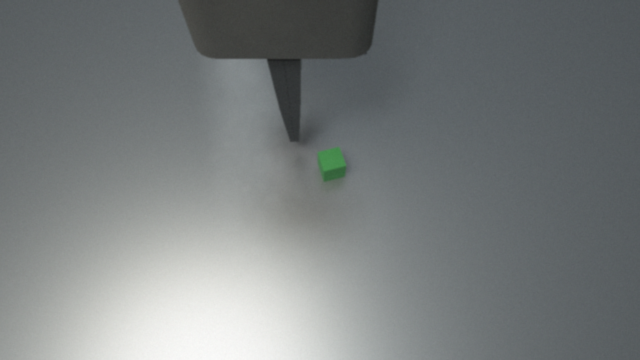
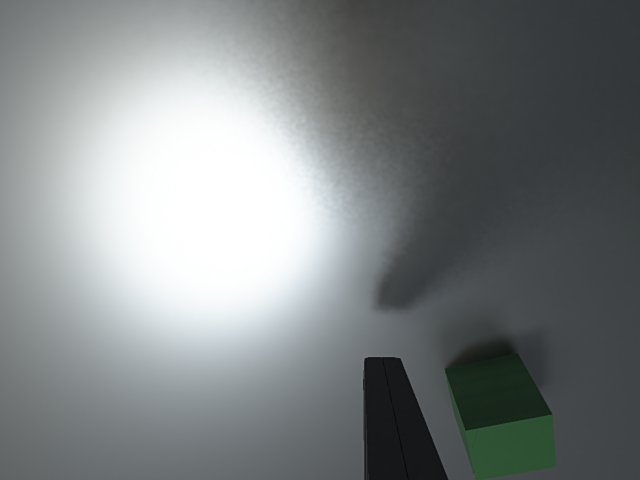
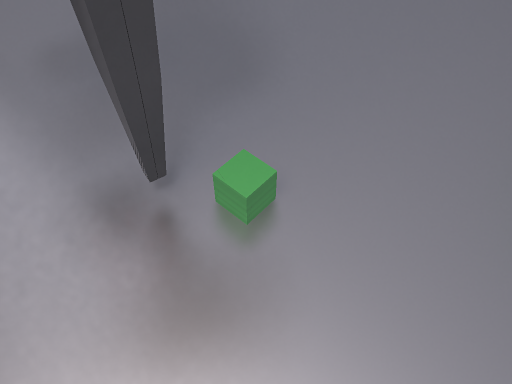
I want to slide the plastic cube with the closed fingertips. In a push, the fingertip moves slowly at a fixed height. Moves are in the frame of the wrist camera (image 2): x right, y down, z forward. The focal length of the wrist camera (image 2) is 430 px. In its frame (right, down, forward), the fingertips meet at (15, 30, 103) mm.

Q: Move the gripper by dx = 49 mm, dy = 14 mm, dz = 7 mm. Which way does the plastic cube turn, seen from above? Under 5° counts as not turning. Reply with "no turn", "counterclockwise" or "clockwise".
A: clockwise
